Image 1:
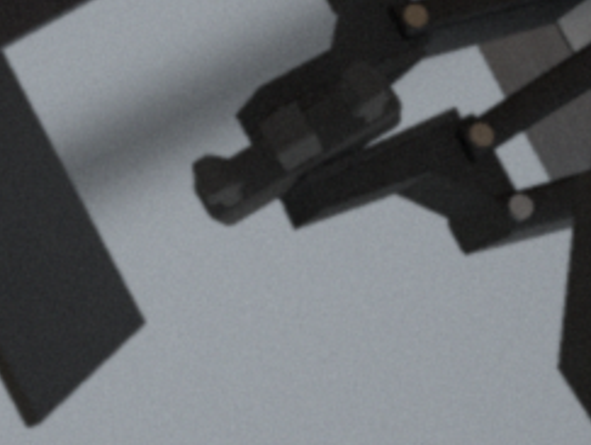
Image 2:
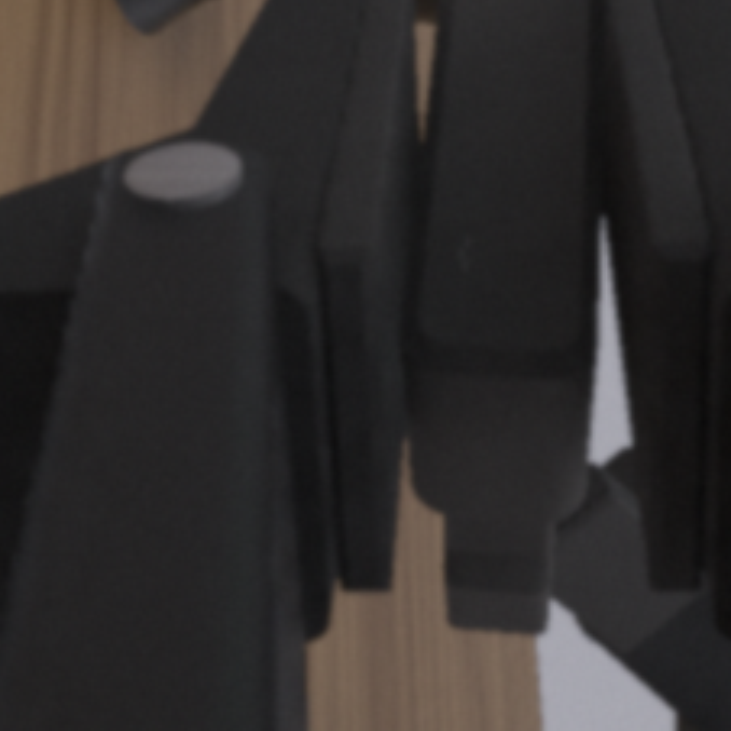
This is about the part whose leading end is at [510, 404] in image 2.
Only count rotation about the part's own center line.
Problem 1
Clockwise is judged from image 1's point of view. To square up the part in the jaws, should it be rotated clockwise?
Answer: Yes
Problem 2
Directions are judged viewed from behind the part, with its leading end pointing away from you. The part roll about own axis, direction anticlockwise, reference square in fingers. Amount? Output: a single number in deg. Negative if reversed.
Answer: -4
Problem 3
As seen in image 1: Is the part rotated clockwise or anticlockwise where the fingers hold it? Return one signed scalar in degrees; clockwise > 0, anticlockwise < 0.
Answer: -4
